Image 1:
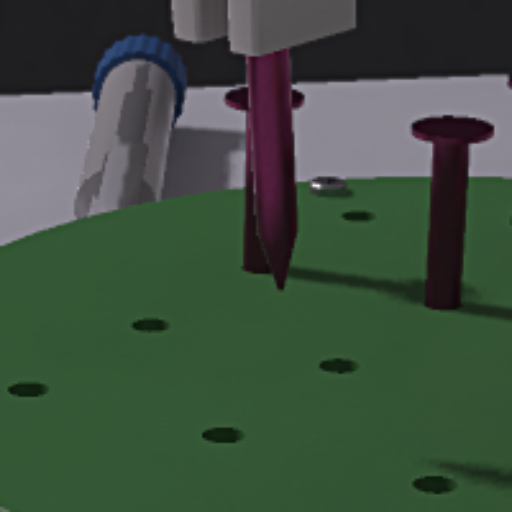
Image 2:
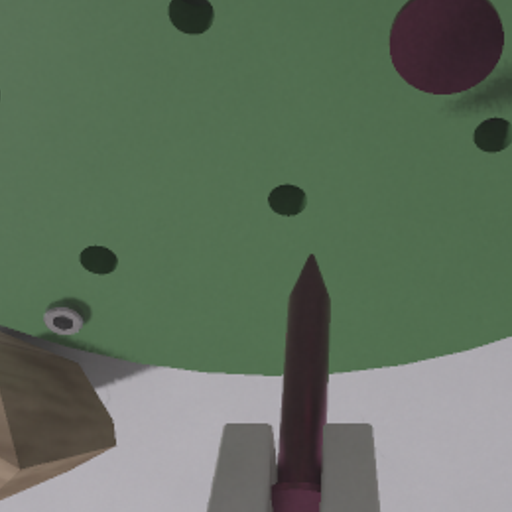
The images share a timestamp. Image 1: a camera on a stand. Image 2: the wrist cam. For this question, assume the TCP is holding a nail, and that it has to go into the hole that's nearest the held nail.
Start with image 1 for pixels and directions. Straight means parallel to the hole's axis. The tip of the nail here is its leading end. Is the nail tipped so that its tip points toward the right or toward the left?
Its tip points toward the right.
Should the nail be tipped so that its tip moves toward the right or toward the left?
Its tip should move toward the left.
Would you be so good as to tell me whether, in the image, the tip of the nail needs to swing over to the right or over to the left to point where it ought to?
It needs to swing 5° over to the left.
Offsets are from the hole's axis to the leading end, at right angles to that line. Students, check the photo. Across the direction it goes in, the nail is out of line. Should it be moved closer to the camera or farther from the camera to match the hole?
Closer
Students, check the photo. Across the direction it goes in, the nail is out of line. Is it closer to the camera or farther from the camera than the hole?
Farther
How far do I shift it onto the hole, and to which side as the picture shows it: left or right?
7.4 mm to the left
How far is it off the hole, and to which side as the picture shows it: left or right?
7.4 mm to the right
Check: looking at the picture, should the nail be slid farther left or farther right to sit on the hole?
Farther left
